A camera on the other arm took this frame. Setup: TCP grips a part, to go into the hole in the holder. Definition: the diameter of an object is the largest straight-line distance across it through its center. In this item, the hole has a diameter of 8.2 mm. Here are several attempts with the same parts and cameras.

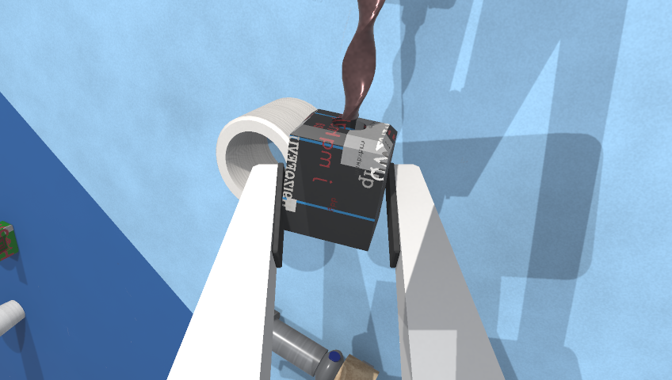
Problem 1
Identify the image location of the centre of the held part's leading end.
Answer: (350, 116)
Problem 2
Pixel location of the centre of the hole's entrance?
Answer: (349, 123)
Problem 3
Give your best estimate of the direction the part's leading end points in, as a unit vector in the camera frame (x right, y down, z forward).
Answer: [-0.15, 0.89, 0.44]

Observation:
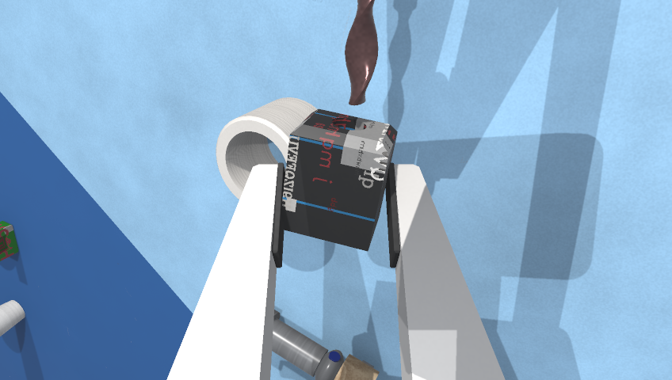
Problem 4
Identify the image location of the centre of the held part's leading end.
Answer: (357, 101)
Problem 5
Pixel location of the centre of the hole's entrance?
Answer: (349, 123)
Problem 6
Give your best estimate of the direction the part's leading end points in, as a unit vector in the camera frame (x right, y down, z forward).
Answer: [-0.06, 0.90, 0.44]

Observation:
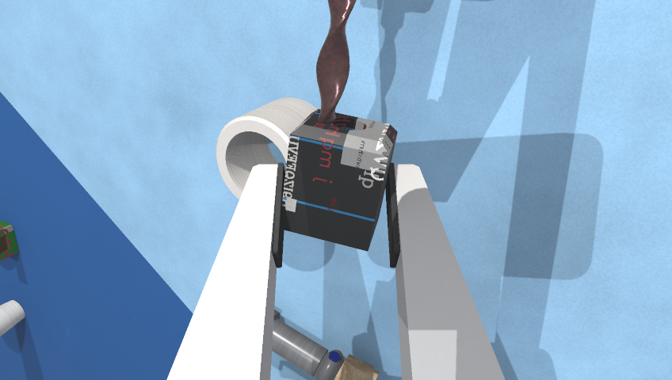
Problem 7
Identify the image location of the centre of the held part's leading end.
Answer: (326, 118)
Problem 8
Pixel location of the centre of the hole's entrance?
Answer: (349, 123)
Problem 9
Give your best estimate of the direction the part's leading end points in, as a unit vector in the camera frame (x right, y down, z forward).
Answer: [-0.12, 0.89, 0.44]

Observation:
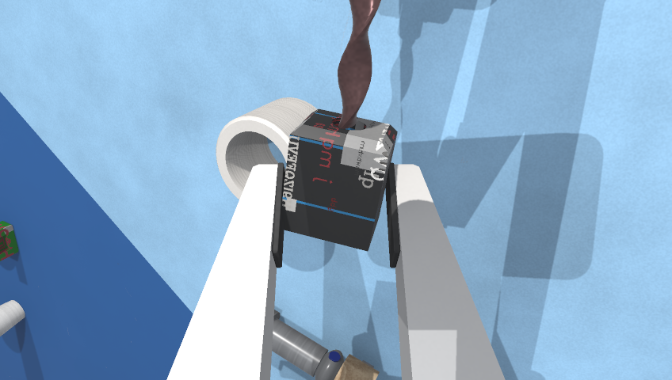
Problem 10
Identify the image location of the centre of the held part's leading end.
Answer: (348, 123)
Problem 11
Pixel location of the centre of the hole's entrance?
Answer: (349, 123)
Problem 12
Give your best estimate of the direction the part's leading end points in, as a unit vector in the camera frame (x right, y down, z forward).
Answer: [-0.11, 0.84, 0.52]

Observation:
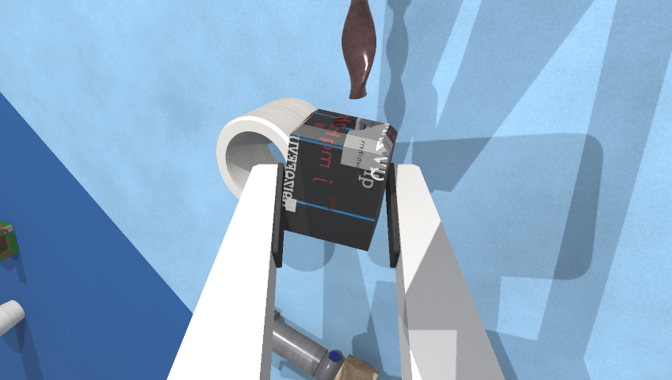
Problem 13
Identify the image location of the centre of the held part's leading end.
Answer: (358, 95)
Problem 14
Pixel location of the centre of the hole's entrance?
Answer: (349, 123)
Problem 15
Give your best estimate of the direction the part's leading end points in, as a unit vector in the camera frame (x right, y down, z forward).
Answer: [0.00, 0.91, 0.41]
